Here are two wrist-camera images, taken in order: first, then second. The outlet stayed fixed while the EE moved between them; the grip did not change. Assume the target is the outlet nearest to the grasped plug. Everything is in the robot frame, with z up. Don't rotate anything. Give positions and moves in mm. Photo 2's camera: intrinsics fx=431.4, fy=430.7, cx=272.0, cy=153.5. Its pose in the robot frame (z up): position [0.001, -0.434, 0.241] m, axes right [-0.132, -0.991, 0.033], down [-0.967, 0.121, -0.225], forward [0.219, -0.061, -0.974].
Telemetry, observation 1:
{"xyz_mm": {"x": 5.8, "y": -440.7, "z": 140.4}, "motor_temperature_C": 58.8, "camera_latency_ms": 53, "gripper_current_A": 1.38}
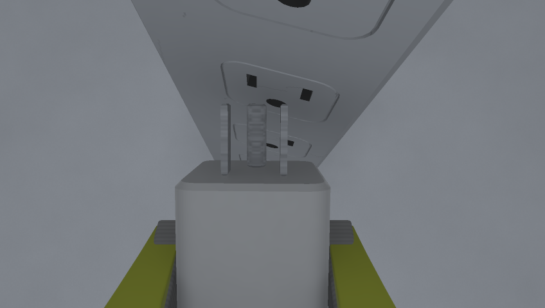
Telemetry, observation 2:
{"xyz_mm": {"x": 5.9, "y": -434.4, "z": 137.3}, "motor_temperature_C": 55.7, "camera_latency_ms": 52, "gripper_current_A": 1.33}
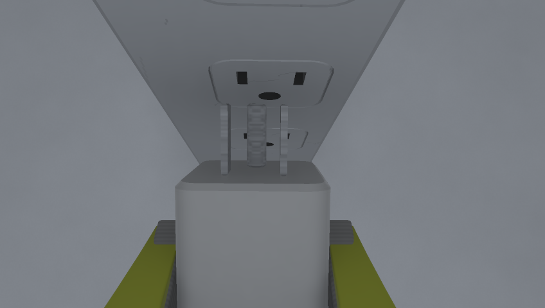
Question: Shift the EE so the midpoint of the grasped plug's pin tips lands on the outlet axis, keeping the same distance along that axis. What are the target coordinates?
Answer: {"x": 5.5, "y": -437.7, "z": 137.0}
